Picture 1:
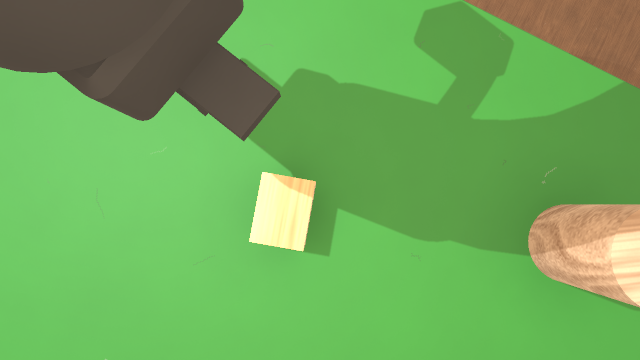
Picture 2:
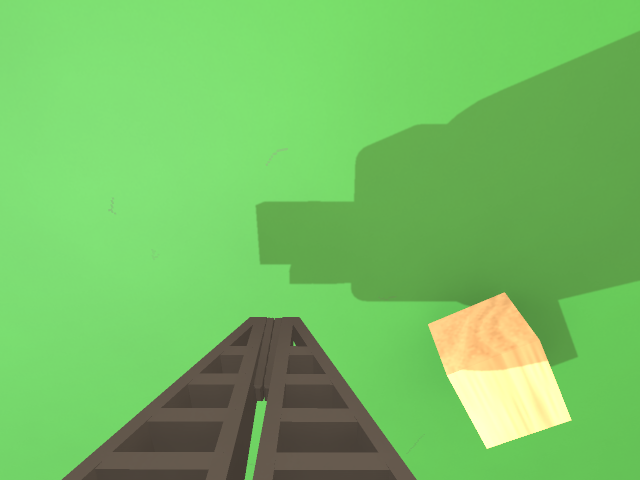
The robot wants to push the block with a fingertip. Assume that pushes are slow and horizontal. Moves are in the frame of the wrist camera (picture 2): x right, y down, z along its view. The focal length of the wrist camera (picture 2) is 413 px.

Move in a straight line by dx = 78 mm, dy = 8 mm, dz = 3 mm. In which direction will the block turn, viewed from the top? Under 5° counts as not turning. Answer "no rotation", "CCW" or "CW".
CW

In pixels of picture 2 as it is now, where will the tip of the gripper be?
(545, 348)

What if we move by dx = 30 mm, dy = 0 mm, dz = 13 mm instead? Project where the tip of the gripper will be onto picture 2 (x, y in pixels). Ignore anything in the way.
(375, 315)

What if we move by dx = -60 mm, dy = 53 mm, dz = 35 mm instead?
(121, 447)

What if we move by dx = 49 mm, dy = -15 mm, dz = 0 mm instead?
(449, 269)

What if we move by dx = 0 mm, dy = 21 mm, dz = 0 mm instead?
(275, 399)

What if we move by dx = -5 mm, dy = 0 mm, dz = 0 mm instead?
(258, 323)

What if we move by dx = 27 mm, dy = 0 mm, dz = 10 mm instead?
(367, 317)

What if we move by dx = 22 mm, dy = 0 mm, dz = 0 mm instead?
(352, 323)
